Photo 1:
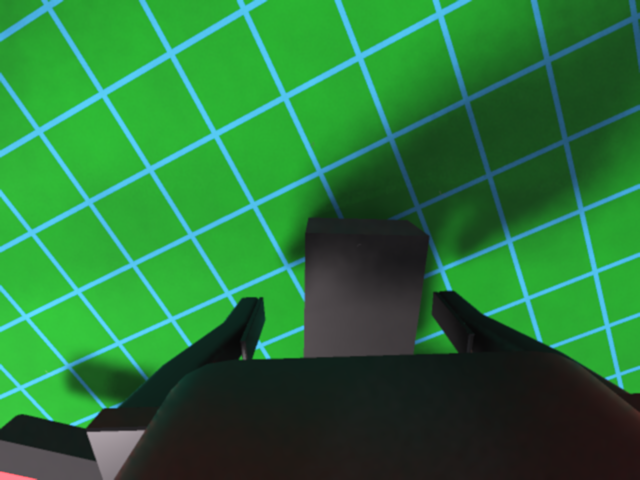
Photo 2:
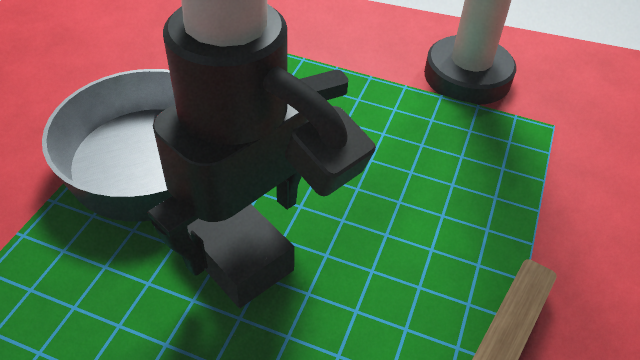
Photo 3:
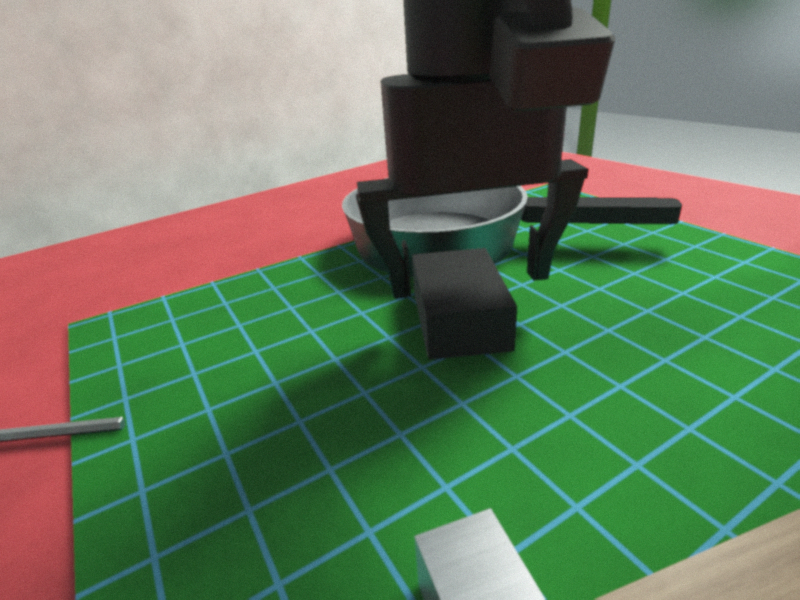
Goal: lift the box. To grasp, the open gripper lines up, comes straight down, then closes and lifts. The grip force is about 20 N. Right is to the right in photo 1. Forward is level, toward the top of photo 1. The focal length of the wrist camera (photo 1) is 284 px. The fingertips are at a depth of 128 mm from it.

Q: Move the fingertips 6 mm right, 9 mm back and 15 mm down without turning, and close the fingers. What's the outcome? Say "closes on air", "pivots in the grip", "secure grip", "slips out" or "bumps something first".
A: secure grip
